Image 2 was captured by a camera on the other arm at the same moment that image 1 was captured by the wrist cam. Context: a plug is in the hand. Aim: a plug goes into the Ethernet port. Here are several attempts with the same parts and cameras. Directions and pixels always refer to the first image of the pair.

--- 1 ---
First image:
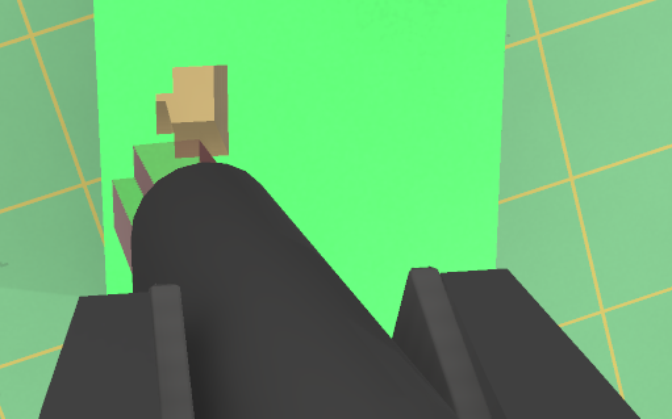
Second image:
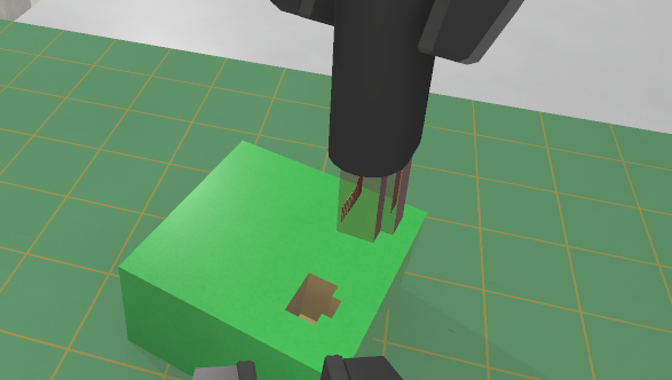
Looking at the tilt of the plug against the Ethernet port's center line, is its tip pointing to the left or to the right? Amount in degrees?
left, 7°
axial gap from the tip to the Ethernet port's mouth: 26.5 mm

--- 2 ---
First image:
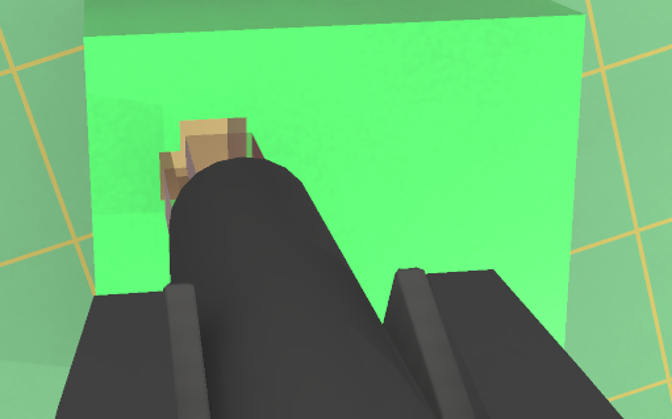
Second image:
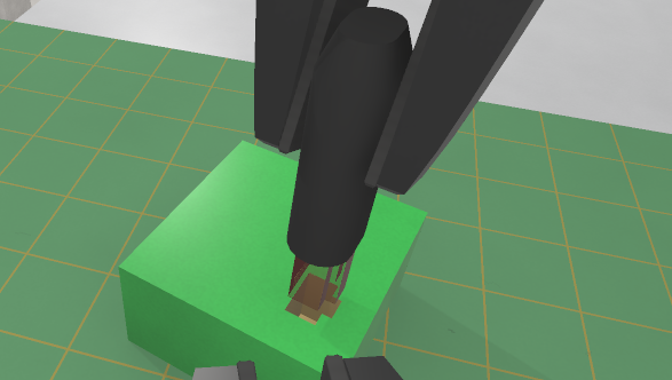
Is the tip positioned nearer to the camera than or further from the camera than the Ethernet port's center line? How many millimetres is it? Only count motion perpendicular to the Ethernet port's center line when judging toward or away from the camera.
0.0 mm
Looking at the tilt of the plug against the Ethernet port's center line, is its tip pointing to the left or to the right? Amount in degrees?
0°
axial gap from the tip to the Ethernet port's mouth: 4.2 mm
